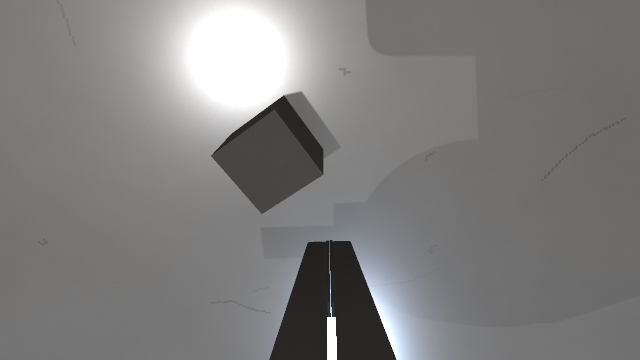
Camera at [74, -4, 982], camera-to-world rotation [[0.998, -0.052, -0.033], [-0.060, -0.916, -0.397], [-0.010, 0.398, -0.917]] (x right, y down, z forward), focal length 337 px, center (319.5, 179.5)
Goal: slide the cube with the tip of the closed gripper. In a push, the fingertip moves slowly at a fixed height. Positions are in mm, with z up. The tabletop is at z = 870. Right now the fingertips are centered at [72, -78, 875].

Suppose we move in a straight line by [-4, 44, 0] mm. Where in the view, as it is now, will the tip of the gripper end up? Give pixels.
[310, 136]

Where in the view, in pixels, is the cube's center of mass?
[273, 152]

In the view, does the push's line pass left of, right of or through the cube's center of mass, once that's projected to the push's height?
Right of it

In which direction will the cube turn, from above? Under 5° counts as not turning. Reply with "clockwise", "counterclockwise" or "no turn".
counterclockwise

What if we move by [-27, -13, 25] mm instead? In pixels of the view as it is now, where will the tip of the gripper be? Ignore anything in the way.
[249, 328]
